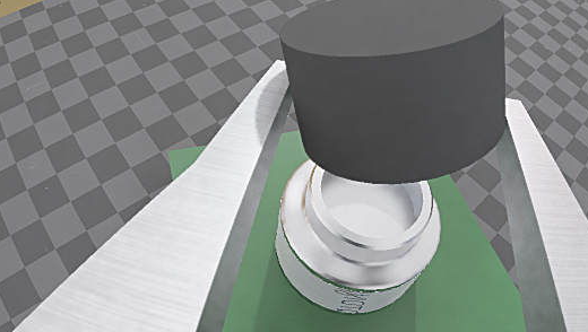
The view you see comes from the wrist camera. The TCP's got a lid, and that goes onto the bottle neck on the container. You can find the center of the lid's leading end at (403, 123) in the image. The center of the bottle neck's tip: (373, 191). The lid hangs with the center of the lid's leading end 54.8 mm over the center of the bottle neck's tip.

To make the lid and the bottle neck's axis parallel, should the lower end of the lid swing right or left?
Left

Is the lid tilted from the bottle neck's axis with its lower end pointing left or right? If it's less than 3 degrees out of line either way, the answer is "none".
Right

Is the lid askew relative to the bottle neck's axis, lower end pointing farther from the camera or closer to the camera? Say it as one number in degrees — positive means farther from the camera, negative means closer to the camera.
-14

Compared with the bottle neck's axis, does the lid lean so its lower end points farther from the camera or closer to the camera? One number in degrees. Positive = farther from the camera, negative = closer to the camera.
-14

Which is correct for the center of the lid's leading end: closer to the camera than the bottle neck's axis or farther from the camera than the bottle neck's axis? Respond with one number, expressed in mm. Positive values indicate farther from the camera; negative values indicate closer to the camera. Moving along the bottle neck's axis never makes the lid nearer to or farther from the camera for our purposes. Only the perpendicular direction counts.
-16.3

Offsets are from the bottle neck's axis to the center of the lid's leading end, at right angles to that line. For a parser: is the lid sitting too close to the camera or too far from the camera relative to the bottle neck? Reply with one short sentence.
It is too close to the camera.
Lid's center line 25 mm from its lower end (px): (391, 21)
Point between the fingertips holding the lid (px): (397, 92)
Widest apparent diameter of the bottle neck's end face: 123 px
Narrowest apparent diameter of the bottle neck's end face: 100 px
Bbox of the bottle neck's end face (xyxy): [311, 142, 431, 246]
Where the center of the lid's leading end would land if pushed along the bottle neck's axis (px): (356, 228)
